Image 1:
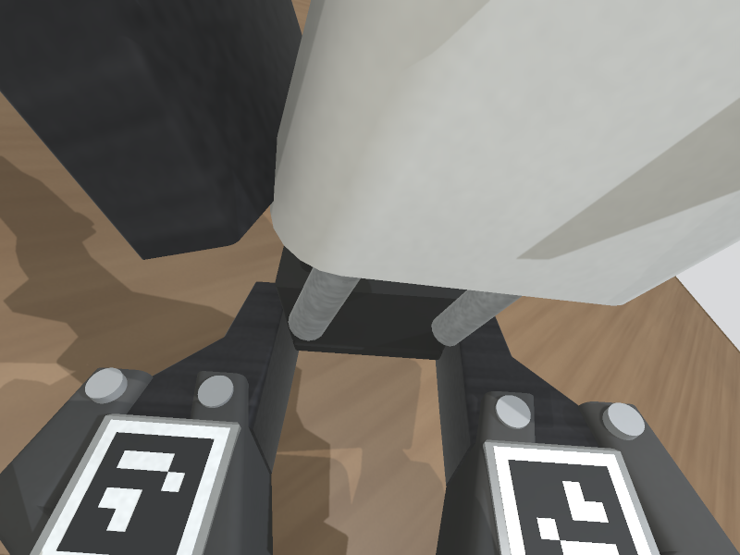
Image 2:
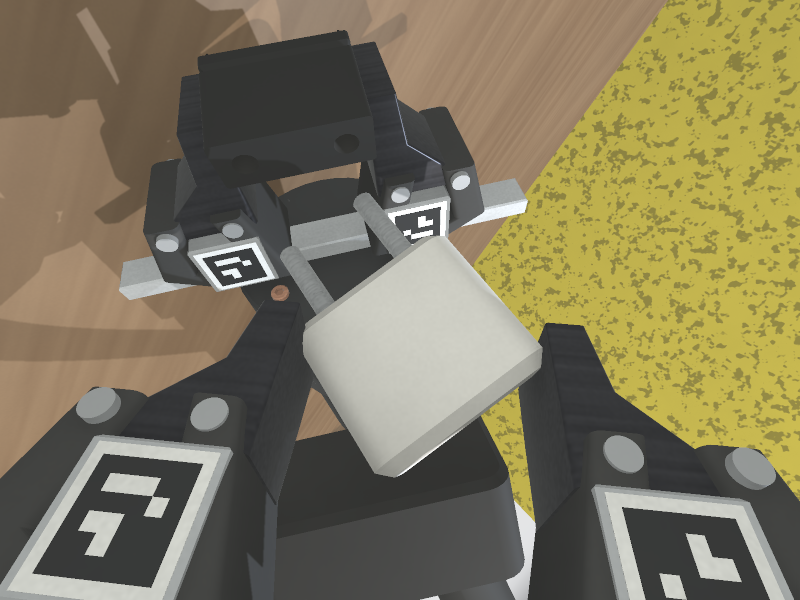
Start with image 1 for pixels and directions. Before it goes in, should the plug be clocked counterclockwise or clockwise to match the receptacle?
clockwise

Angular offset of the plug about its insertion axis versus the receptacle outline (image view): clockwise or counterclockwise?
counterclockwise

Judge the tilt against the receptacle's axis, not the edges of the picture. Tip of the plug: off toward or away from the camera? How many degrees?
Toward, 2°

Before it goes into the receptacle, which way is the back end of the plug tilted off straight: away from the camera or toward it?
The back end is tilted 2° away from the camera.

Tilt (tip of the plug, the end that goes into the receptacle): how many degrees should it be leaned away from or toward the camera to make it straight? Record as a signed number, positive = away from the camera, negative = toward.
2°

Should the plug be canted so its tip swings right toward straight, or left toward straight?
Right

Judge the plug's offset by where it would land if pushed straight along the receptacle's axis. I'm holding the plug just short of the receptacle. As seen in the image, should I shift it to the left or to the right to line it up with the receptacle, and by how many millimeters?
To the left, 1.8 mm

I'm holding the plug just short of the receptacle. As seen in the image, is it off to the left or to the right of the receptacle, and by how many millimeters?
To the right, 1.8 mm

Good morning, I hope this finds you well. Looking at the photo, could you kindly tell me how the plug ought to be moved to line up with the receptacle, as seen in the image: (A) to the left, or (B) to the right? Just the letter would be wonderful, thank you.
A

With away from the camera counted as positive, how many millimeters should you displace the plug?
14.7 mm

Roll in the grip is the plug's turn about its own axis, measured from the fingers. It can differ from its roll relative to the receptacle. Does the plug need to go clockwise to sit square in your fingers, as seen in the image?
Yes

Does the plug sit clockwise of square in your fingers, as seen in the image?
No

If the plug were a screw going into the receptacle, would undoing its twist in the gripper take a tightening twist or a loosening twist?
It would take a tightening twist of 13 degrees.
